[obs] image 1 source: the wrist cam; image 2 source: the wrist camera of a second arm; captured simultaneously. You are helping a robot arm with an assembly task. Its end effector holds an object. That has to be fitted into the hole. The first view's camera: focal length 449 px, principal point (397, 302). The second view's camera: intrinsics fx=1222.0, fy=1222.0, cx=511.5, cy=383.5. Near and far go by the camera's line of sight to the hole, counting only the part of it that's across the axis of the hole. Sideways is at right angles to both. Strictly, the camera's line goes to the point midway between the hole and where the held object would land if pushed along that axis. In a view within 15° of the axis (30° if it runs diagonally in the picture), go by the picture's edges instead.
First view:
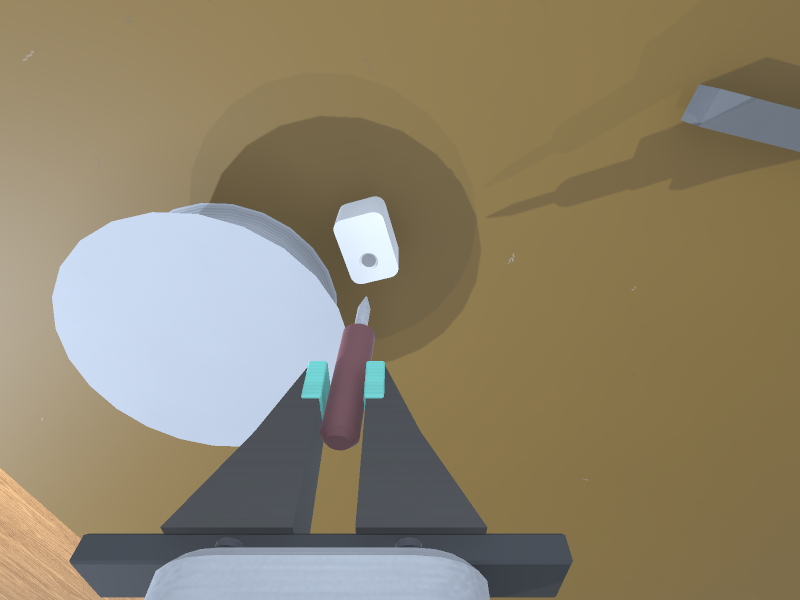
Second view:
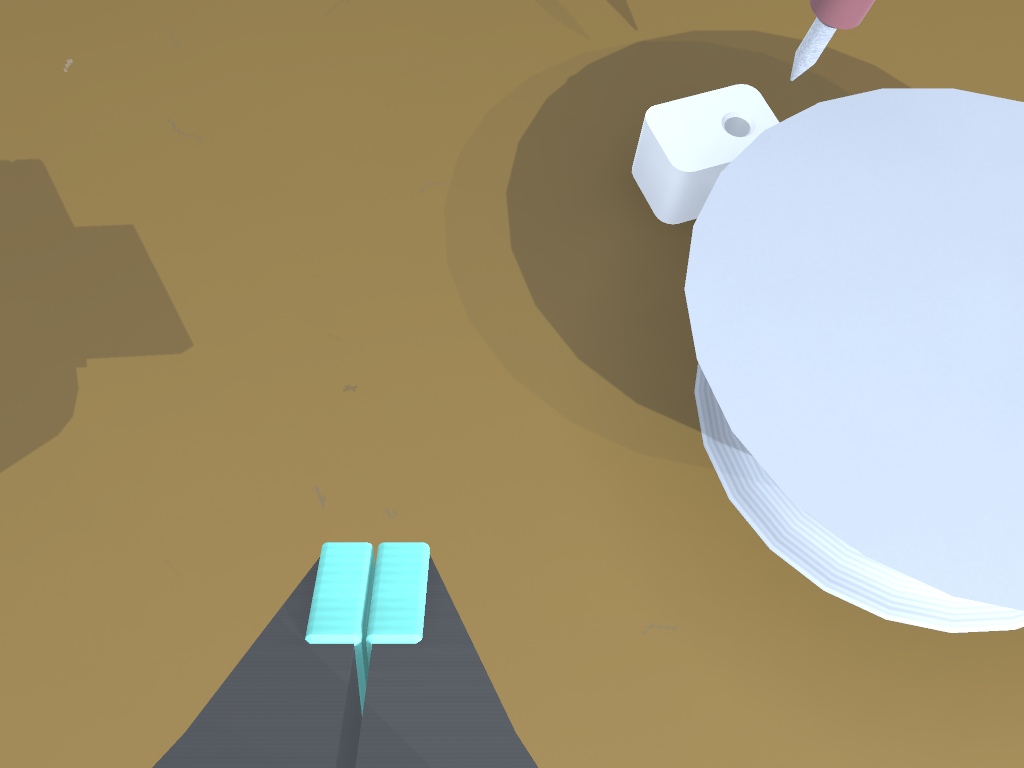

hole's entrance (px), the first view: (368, 261)
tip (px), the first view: (366, 297)
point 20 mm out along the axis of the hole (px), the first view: (365, 287)
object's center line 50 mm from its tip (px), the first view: (345, 405)
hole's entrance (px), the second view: (738, 124)
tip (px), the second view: (791, 79)
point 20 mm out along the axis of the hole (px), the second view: (761, 56)
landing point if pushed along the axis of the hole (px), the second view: (774, 123)
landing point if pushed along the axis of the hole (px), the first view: (368, 279)
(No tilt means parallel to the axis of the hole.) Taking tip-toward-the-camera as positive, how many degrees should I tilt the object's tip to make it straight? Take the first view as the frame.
-8.0 degrees
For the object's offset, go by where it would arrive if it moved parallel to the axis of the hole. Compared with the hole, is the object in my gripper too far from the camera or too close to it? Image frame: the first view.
It's too far from the camera.
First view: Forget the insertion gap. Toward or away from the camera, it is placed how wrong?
Too far away from the camera
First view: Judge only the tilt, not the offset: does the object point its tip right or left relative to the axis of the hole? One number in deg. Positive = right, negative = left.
2.4
